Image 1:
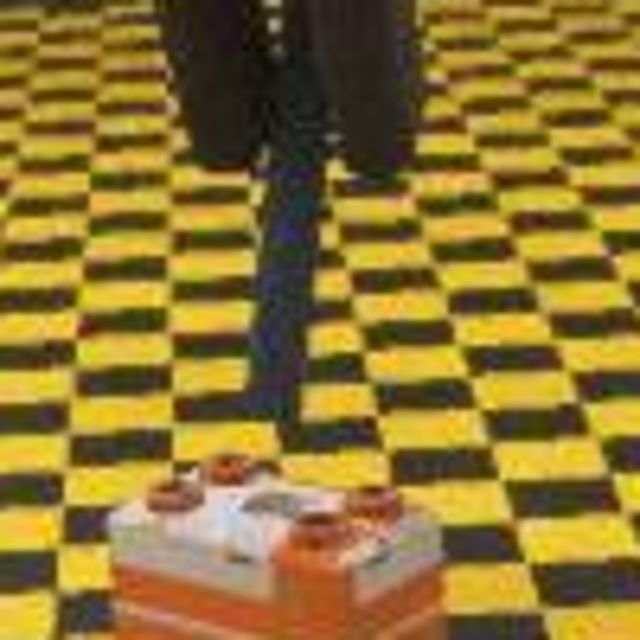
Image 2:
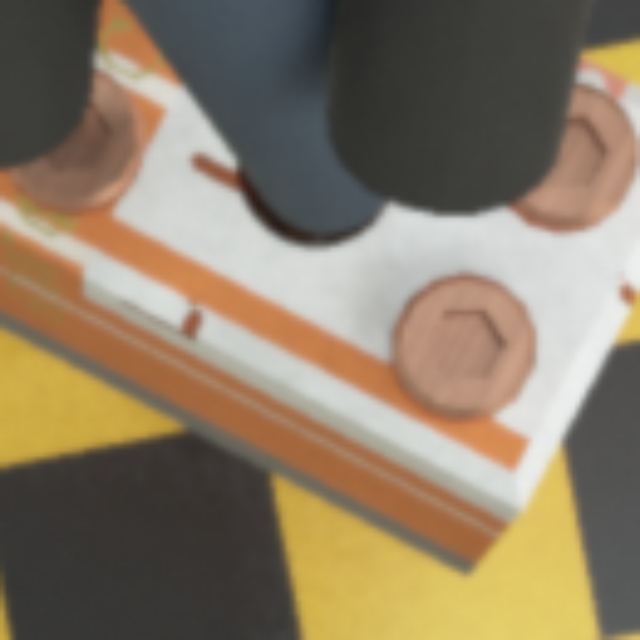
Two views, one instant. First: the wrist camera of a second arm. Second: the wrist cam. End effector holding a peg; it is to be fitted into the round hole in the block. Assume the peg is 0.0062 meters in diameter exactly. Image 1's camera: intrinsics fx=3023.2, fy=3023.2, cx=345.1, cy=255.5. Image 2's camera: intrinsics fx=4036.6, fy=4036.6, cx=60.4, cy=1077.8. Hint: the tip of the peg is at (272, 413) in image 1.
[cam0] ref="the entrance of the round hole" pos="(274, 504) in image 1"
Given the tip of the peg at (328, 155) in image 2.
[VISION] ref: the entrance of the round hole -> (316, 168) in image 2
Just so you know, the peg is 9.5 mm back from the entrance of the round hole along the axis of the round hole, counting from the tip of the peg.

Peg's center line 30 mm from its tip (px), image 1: (300, 130)
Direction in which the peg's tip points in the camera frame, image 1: [-0.10, 0.96, 0.25]
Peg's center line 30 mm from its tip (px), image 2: (249, 14)
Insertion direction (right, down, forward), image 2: [0.02, -0.02, 1.00]
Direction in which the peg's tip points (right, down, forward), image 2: [0.15, -0.07, 0.99]
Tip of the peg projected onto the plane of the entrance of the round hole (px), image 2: (316, 202)
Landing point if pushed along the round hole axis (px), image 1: (276, 499)
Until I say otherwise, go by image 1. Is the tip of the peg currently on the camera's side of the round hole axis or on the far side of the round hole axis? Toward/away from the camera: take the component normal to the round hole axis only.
Far side
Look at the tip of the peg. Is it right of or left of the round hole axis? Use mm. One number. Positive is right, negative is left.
0.3
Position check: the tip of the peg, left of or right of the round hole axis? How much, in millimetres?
Right, 0.3 mm
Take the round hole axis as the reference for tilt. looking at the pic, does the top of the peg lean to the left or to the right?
right
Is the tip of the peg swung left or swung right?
It's swung left.
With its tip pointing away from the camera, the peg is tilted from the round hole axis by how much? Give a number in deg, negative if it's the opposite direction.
-2
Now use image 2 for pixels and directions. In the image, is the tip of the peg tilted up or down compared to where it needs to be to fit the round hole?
up
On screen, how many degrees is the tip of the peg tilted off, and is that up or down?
3°, up
